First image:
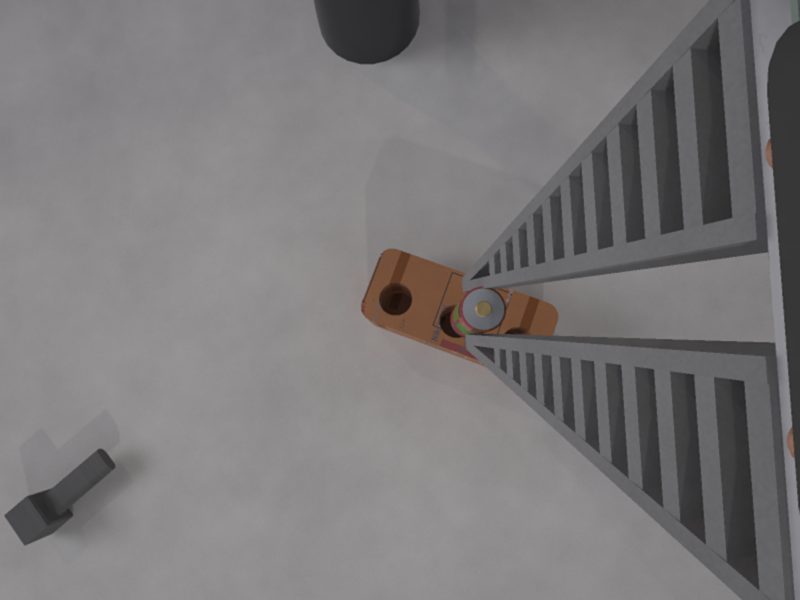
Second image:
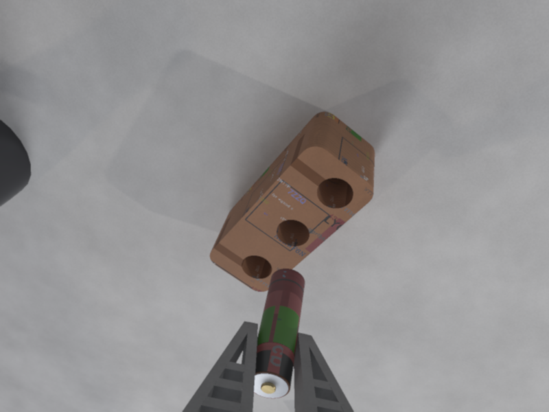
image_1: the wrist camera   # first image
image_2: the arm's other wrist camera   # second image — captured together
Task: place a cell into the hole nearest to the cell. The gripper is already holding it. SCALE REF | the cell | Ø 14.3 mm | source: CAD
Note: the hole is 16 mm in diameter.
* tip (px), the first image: [467, 319]
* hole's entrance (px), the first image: [456, 321]
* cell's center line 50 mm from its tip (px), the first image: [483, 309]
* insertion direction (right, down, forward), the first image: [0.05, 0.14, 0.99]
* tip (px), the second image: [287, 280]
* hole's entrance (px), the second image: [292, 233]
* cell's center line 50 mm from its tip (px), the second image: [268, 386]
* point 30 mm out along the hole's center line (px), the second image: [281, 276]
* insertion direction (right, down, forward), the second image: [0.18, -0.57, 0.80]
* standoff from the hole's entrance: 34.3 mm
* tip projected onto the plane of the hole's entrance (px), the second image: [299, 230]
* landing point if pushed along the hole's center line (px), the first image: [462, 326]
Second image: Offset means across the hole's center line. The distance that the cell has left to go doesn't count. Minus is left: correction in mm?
-3.0 mm
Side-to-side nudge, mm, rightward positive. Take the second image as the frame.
-3.0 mm
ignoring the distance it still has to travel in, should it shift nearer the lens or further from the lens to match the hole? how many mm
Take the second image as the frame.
further from the lens, 2.5 mm
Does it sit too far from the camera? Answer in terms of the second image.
No.
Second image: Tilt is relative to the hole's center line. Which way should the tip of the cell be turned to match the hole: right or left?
Right
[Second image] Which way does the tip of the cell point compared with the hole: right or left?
Left
